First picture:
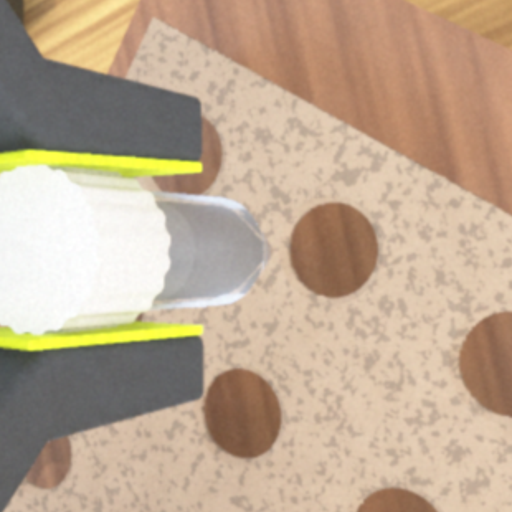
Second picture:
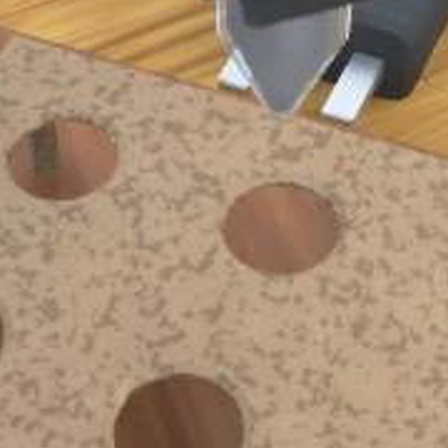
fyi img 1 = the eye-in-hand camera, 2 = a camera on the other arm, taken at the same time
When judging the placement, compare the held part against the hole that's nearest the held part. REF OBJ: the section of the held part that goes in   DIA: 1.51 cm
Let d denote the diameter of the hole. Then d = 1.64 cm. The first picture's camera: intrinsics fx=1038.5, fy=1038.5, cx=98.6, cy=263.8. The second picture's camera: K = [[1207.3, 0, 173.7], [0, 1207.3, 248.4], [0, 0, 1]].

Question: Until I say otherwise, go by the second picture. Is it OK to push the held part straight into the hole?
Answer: Yes. It's lined up and straight, so slide it straight in.
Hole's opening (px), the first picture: (329, 250)
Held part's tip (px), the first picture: (261, 251)
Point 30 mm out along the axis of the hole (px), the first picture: (243, 250)
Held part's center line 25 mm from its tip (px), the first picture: (171, 250)
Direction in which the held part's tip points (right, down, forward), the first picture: [0.60, 0.00, 0.80]
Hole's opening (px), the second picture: (280, 223)
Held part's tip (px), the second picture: (280, 107)
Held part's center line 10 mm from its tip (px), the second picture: (282, 47)
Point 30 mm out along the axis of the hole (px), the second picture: (284, 67)
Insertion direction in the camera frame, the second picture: [0.05, 0.60, 0.80]
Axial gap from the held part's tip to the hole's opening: 23.6 mm
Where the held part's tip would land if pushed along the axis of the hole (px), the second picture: (278, 225)
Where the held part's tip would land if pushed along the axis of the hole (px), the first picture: (327, 251)
